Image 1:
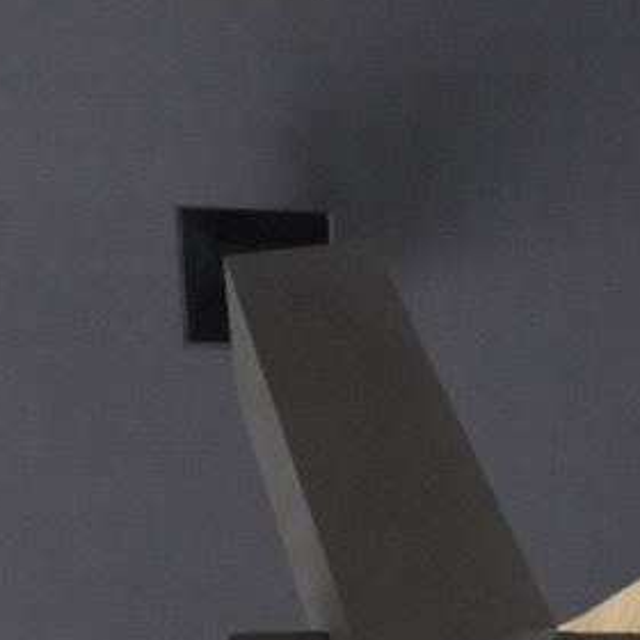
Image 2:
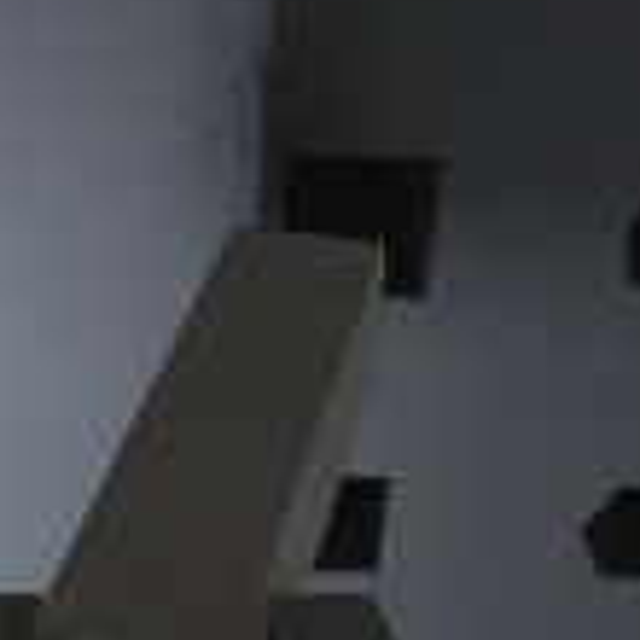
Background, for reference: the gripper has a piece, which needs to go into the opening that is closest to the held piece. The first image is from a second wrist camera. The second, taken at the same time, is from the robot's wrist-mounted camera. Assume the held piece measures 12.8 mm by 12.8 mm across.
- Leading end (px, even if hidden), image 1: (301, 312)
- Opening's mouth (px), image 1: (256, 281)
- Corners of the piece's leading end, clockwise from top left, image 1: (231, 258), (363, 243), (367, 362), (241, 378)
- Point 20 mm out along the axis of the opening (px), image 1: (236, 392)
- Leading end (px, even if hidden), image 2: (306, 300)
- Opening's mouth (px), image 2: (356, 231)
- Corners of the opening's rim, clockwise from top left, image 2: (286, 158), (441, 163), (422, 301), (275, 296)
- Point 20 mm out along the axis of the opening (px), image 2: (374, 351)
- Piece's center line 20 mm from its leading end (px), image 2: (255, 423)
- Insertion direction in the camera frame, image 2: [0.00, -0.66, 0.75]
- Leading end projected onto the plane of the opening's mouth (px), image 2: (300, 248)
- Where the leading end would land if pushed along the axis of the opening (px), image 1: (308, 265)
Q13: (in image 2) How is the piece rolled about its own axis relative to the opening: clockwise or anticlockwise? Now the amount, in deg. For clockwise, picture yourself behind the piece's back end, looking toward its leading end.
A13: 2.0 degrees anticlockwise
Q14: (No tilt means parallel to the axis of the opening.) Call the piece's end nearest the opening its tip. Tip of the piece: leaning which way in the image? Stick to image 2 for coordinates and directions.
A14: Right
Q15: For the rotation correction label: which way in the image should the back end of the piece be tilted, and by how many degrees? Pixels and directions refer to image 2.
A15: Right, 13.8°
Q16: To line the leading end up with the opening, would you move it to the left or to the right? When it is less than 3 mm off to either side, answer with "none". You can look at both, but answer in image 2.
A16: Right
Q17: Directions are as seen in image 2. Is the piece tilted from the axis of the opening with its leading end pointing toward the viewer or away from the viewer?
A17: Away
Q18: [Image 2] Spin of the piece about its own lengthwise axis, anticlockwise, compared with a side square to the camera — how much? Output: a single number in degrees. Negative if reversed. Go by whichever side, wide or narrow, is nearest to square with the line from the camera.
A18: 17.4
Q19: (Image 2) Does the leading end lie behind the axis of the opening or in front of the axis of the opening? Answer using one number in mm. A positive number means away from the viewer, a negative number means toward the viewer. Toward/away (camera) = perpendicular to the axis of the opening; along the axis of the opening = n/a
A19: 1
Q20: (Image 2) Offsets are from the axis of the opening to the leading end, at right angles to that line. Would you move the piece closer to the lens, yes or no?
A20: Yes
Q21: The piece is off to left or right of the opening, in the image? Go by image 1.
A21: Right
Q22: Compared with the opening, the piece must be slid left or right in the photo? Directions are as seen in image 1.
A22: Left
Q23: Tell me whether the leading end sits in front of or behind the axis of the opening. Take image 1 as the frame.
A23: In front
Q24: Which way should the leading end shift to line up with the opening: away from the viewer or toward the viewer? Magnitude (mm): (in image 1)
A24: 3 mm away
